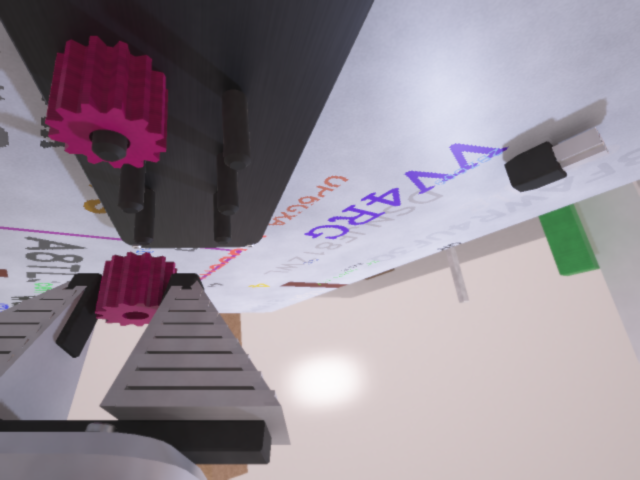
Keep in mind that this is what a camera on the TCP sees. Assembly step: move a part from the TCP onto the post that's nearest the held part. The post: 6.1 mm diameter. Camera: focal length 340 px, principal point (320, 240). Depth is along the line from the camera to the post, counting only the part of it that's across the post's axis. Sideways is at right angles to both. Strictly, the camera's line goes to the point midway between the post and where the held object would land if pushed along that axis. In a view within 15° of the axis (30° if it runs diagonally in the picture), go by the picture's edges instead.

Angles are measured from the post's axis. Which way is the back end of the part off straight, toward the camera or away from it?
Toward the camera, by 10°.
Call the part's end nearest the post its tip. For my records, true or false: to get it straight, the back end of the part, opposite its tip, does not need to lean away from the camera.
False
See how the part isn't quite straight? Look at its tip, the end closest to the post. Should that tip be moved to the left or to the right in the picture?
Left
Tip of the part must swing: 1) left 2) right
1
